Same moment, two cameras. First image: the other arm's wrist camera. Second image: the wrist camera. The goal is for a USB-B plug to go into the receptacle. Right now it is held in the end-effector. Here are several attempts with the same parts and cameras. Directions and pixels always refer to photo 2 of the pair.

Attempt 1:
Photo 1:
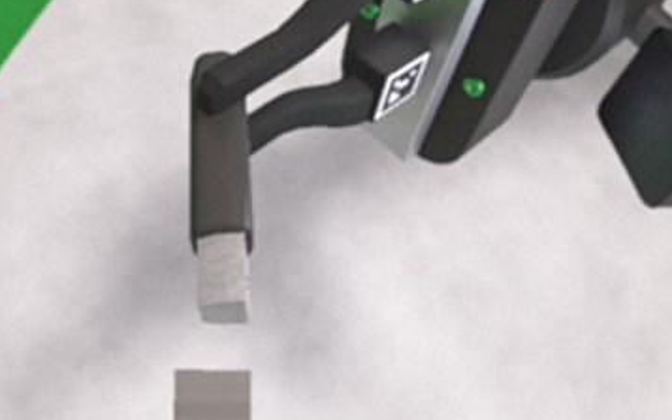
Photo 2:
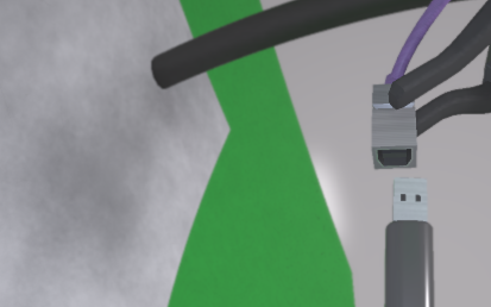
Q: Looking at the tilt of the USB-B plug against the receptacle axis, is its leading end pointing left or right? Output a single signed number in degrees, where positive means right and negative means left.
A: +2
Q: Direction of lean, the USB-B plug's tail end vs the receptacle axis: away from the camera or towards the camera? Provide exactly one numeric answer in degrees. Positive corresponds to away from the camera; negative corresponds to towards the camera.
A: +2
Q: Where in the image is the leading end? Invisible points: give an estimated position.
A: [409, 184]
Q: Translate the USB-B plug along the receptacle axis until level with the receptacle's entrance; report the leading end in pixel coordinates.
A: [407, 153]
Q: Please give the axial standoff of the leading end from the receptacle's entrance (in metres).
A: 0.0093 m

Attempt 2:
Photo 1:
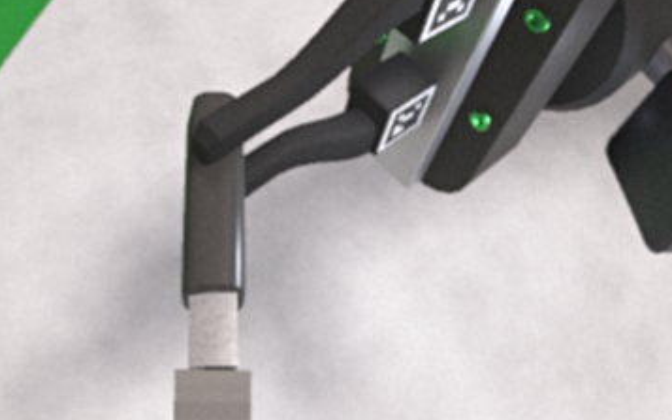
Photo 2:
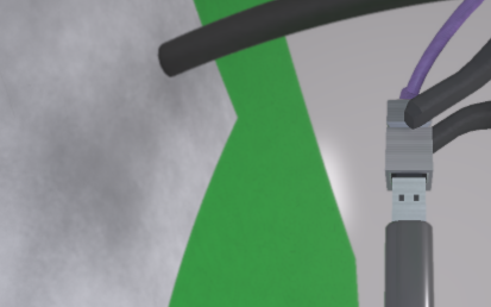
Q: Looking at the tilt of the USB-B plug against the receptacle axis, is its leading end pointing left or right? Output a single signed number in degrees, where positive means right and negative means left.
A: 0
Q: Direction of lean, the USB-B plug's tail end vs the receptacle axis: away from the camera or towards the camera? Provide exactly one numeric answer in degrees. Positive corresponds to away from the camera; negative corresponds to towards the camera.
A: 0
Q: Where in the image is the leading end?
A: [409, 184]
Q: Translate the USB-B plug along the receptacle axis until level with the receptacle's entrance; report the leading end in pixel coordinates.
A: [409, 180]
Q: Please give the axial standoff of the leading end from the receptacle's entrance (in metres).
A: 0.0009 m
